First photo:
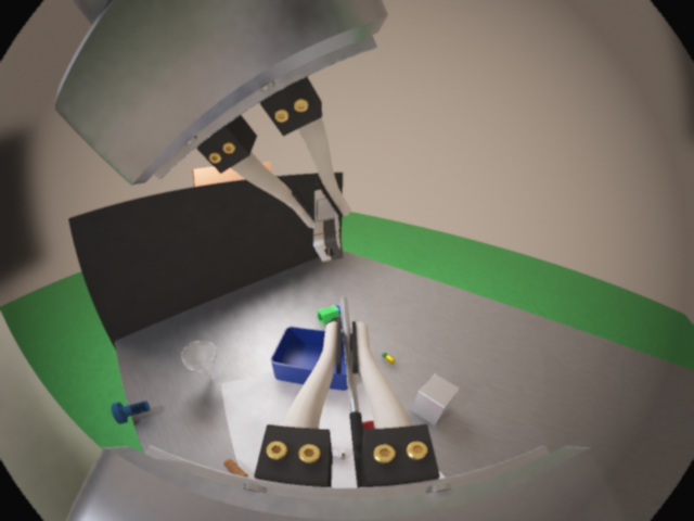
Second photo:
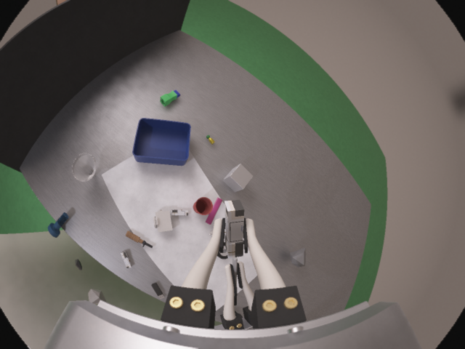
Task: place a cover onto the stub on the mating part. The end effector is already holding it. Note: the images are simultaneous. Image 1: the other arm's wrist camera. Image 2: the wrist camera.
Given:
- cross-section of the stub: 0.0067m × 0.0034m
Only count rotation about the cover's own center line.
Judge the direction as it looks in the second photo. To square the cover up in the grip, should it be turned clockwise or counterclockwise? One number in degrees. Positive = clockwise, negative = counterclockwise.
11.5
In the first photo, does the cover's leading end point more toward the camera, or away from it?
Toward
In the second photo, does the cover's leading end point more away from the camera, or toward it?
Away
